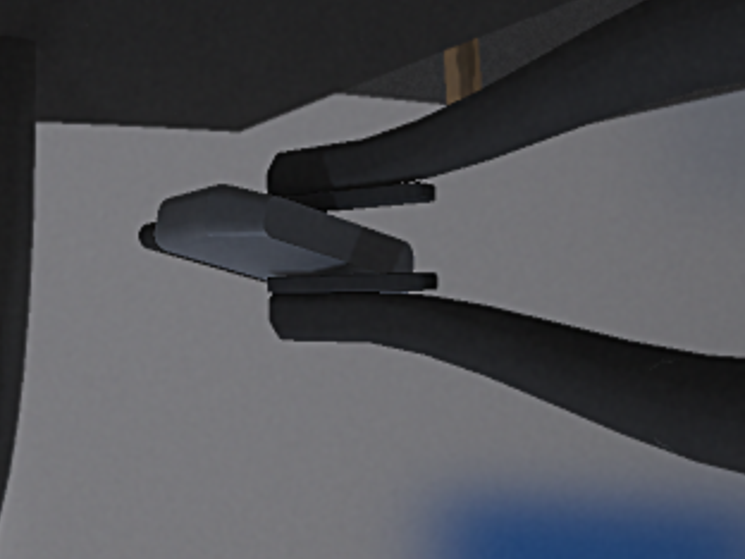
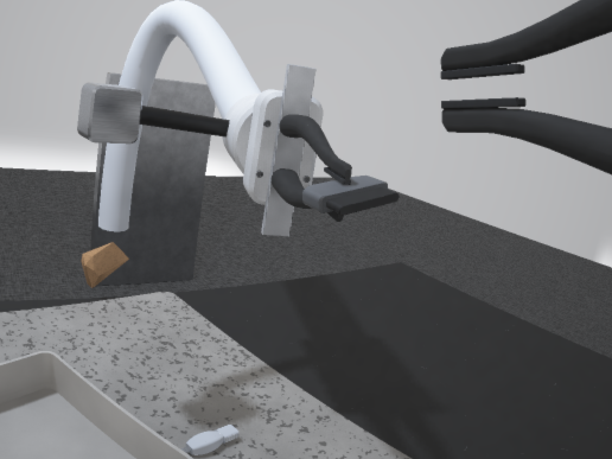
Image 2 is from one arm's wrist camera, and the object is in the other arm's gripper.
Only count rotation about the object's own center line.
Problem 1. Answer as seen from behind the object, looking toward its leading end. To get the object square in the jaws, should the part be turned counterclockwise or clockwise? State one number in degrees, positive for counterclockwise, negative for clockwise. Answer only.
+12.8
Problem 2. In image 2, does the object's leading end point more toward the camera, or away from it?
toward
